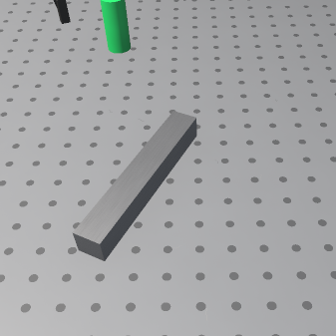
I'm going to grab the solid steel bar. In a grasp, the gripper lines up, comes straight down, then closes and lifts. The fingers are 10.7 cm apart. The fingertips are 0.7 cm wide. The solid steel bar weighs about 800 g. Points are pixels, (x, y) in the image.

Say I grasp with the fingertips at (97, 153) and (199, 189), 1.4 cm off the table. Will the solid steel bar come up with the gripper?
Yes
